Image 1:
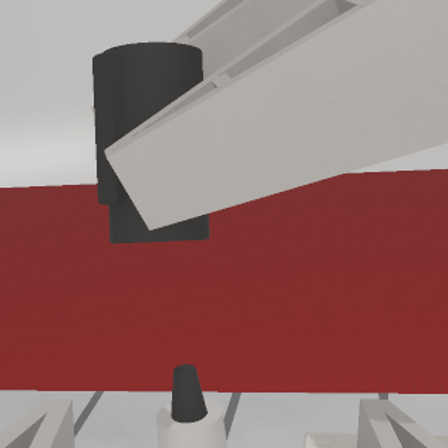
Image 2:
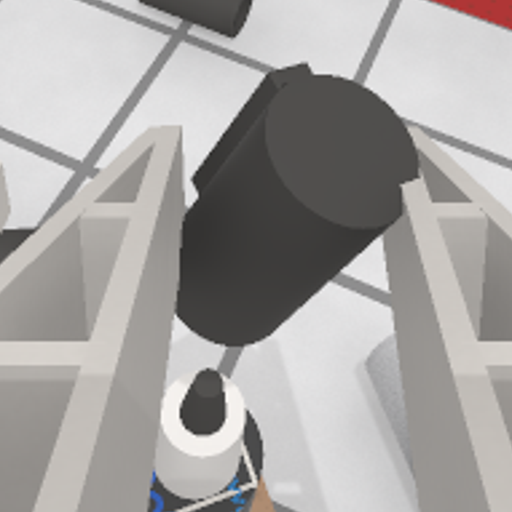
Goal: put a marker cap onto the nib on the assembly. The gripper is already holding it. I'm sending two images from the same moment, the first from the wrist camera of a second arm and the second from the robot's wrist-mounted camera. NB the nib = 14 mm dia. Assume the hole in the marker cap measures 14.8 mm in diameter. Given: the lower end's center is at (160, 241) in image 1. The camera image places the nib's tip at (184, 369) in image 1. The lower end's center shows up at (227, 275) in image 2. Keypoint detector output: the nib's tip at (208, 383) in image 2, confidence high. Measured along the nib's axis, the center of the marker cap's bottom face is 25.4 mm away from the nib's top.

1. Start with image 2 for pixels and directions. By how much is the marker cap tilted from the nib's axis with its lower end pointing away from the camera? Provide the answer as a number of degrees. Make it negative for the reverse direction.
+4

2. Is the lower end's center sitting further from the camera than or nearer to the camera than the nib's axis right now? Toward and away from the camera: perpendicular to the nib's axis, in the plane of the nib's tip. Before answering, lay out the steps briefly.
Image 2: lower end at (227, 275), nib at (208, 383)
Image 1: lower end at (160, 241), nib at (184, 369)
Let g be the gap along the axis, d the offset away from image 2's camera, and s the offset to the right in image 2
s ≈ -0.1 mm
In image 2 it looks 12.5 mm out along the axis: 0.42 g + 0.91 d = 12.5
In image 1 it looks 22.9 mm out along the axis: 0.9 g + 0.43 s = 22.9
Solving: g = 25.5 mm, d = 2.0 mm
Answer: Further

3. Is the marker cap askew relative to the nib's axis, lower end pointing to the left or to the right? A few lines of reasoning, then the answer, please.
Lower end at (227, 275)
30 mm back along its center line: (329, 163)
If it were straight, that would be at (253, 126)
The difference has a component of 81.3 px to the right
At about 9.44 px/mm, that's 81.3 / 9.44 = 8.6 mm
Its tail end leans asin(8.6 / 30) = 17° that way, so its lower end points to the left
Answer: Left
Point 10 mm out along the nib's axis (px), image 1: (179, 320)
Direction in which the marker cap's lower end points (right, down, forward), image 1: [0.04, 1.00, 0.01]
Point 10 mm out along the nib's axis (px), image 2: (214, 349)
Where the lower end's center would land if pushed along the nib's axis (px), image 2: (210, 369)
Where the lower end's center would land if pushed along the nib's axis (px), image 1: (174, 370)

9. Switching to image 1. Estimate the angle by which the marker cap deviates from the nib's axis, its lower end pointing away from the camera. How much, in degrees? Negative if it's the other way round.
-17

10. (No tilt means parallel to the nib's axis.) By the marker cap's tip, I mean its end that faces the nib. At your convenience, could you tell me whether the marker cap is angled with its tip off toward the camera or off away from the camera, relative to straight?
Toward

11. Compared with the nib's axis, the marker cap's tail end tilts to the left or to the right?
Right
